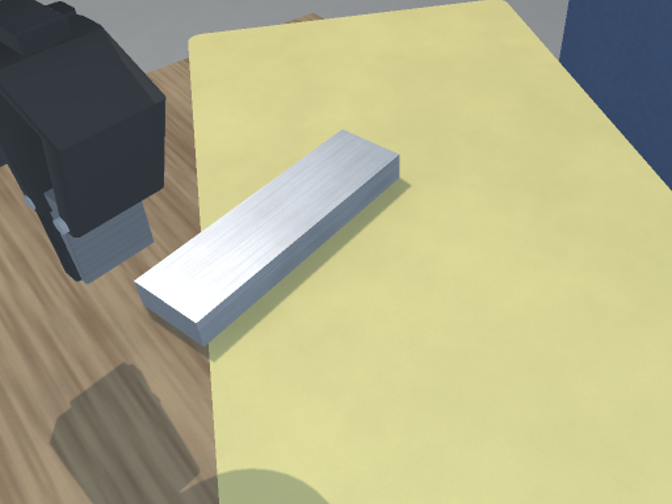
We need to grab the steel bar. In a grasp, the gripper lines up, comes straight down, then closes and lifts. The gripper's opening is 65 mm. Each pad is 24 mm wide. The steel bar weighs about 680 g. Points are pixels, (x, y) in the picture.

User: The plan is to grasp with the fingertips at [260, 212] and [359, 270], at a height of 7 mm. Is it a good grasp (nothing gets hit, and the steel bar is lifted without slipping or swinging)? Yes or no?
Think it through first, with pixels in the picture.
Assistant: Way in: a finger hits the steel bar at [269, 183].
Answer: No
